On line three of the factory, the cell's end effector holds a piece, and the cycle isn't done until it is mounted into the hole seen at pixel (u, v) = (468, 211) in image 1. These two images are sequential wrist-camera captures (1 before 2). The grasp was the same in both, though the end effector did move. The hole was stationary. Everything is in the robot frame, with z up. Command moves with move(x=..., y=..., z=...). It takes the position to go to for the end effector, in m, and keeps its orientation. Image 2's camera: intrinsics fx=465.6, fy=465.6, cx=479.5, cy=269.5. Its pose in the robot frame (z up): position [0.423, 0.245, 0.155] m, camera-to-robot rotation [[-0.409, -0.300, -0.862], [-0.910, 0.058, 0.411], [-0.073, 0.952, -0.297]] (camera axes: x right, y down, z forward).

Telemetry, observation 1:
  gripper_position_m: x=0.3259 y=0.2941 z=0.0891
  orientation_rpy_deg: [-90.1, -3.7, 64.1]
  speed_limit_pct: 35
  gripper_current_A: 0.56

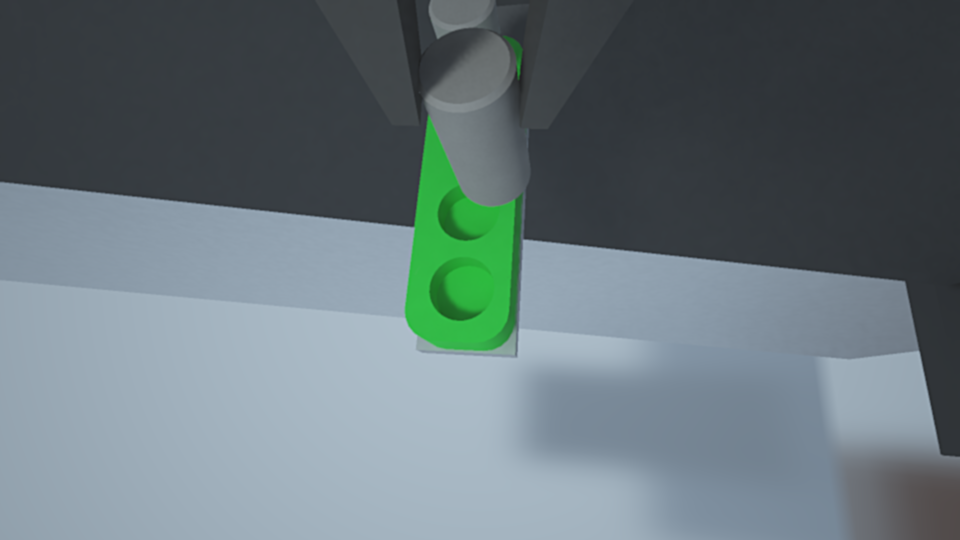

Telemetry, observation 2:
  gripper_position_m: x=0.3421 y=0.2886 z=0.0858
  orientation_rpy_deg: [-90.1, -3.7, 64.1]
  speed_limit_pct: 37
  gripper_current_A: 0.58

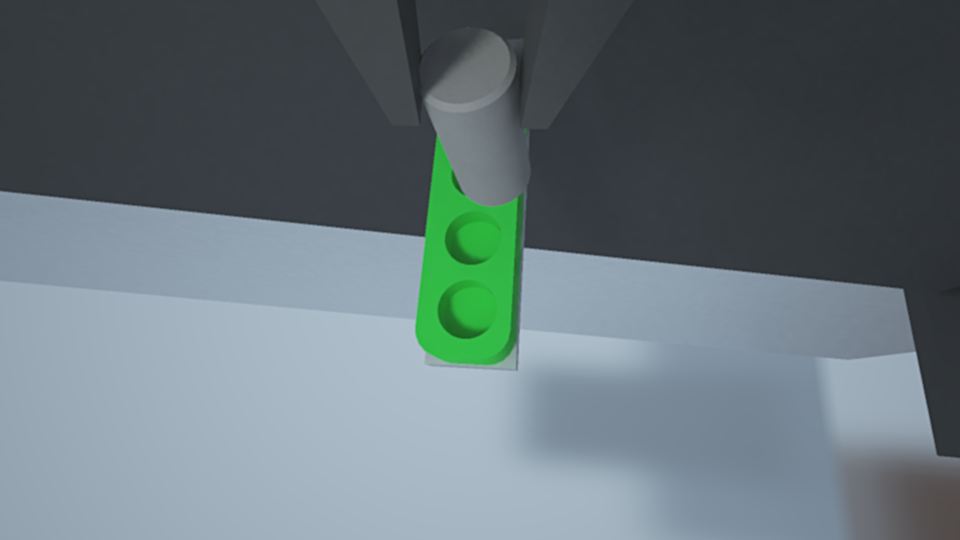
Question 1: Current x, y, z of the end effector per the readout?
x=0.3421 y=0.2886 z=0.0858

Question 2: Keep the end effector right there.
move(x=0.3421, y=0.2886, z=0.0858)

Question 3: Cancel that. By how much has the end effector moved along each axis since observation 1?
x=0.0162 y=-0.0055 z=-0.0033
